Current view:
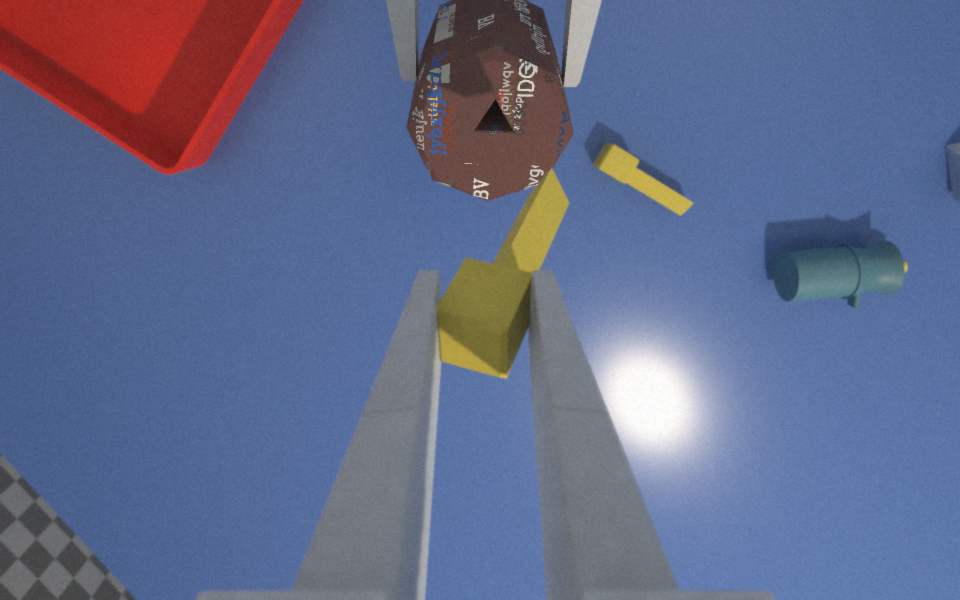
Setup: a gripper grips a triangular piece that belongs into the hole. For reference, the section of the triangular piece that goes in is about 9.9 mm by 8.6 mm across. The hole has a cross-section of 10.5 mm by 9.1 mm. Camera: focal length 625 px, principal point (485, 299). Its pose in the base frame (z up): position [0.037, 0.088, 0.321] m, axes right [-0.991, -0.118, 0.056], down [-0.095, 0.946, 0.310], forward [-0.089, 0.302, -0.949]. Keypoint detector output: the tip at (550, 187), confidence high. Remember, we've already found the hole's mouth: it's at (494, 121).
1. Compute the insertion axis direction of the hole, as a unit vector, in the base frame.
[0.00, -0.43, -0.91]

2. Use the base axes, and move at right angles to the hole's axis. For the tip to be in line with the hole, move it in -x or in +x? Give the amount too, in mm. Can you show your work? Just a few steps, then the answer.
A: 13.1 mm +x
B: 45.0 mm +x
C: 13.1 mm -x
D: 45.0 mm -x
Move right ≈ -12.6 mm, along [-0.97, -0.22, 0.10]
Move away from the camera ≈ -3.8 mm, along [-0.24, 0.88, -0.41]
x: -12.6 × -0.97 + -3.8 × -0.24 = 13.1 mm
Answer: A

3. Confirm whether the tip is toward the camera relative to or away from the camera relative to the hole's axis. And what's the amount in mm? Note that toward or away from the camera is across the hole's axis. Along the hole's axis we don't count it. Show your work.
Tip at (550, 187), hole at (494, 121)
Gap along the axis ≈ 28.1 mm
Pushed straight in, it lands at (542, 129)
Its miss has a component of 13.1 px away from the camera
Scale that way ≈ 3.46 px/mm
Offset = 13.1 / 3.46 = 3.8 mm
Answer: Away, 3.8 mm

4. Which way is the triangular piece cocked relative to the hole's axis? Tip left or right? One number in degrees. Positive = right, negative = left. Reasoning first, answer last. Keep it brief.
Tip at (550, 187)
50 mm back along its center line: (476, 335)
If it were straight, that would be at (572, 344)
The difference has a component of 94.7 px left
At about 5.63 px/mm, that's 94.7 / 5.63 = 16.8 mm
Its back end leans asin(16.8 / 50) = 20° that way, so its tip points right
Answer: 20

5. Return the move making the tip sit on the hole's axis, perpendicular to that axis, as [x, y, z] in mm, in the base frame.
[13.1, -0.6, 0.3]

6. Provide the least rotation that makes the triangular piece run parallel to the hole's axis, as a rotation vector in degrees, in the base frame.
[3, -18, 8]
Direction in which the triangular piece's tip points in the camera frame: [0.34, -0.65, 0.68]
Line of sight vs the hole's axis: 27°
